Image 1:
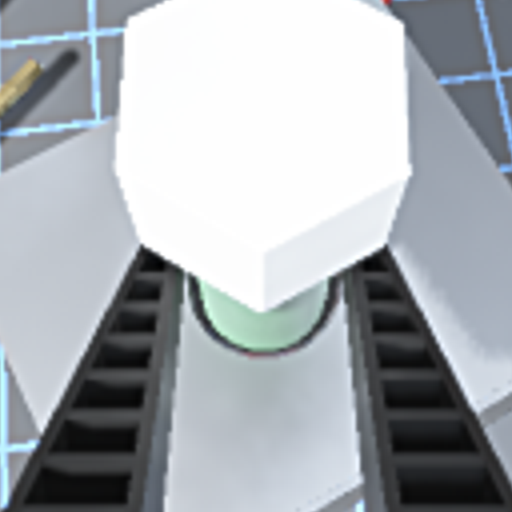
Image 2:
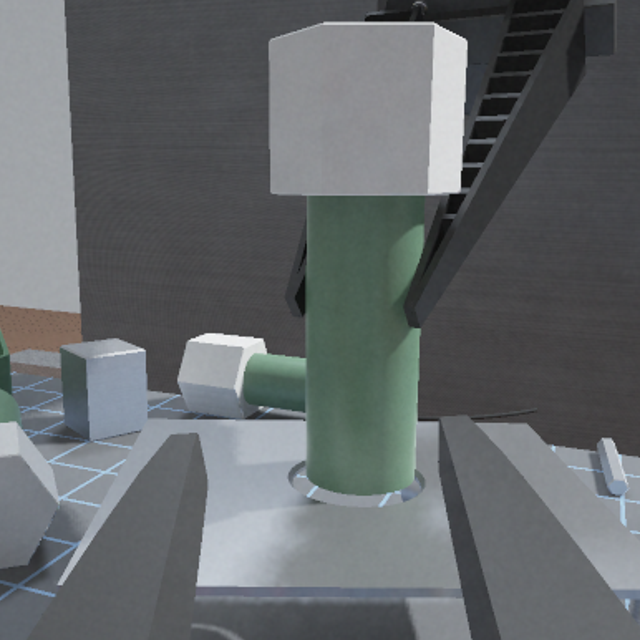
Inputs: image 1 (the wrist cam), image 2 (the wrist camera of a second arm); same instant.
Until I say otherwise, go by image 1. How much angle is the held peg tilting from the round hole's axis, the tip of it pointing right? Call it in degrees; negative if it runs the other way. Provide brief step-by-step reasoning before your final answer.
Tip at [264, 288]
50 mm back along its center line: [264, 221]
If it were straight, that would be at [258, 221]
The difference has a component of 5.6 px right
At about 5.2 px/mm, that's 5.6 / 5.2 = 1.1 mm
Its rear end leans asin(1.1 / 50) = 1° that way, so its tip points left
Answer: -1
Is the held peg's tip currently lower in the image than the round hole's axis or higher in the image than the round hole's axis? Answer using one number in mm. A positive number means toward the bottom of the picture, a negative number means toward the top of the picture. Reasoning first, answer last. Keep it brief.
Tip at [264, 288], round hole at [264, 280]
Gap along the axis ≈ 0.5 mm
Pushed straight in, it lands at [264, 288]
Its miss has a component of 8.5 px toward the bottom of the picture
Scale that way ≈ 4.18 px/mm
Offset = 8.5 / 4.18 = 2.0 mm
Answer: 2.0
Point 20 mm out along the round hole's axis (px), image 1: [262, 256]
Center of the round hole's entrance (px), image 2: [356, 477]
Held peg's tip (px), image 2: [359, 473]
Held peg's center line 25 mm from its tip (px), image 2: [361, 384]
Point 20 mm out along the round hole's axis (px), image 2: [359, 406]
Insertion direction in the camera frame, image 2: [-0.02, 0.97, 0.25]
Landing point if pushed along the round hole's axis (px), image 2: [359, 475]
